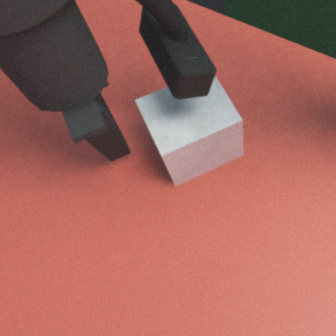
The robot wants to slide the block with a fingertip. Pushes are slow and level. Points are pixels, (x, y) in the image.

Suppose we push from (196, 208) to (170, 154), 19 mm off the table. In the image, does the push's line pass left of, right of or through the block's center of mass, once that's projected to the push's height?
Left of it

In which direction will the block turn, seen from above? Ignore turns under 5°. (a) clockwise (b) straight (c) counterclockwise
a
